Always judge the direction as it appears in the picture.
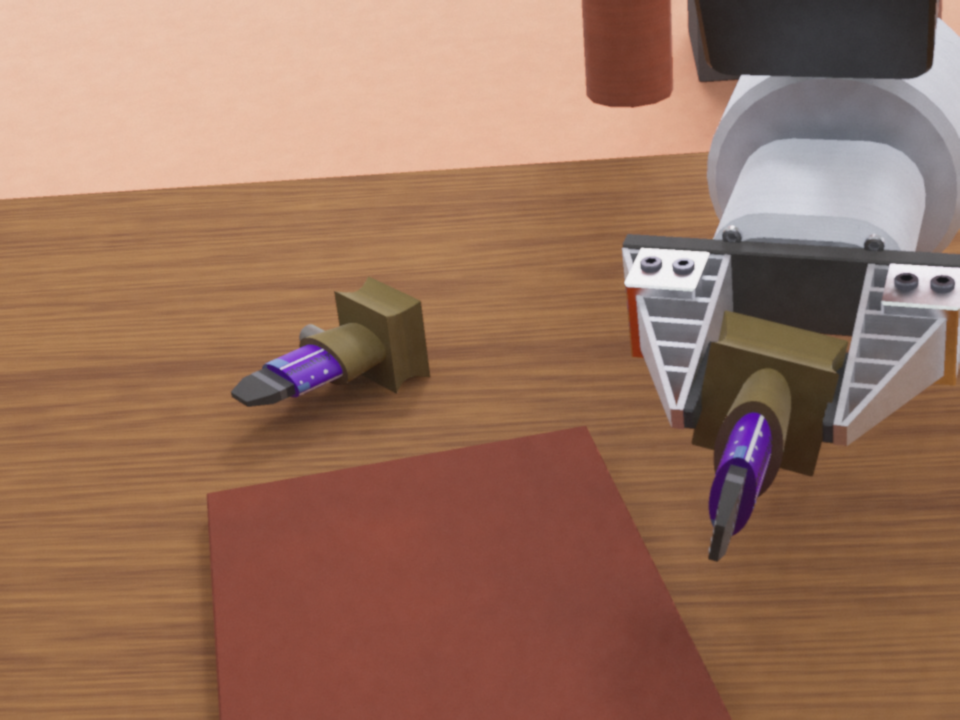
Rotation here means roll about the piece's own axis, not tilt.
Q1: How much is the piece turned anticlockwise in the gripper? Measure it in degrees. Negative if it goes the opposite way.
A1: -11
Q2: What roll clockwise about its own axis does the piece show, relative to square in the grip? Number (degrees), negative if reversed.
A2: 11
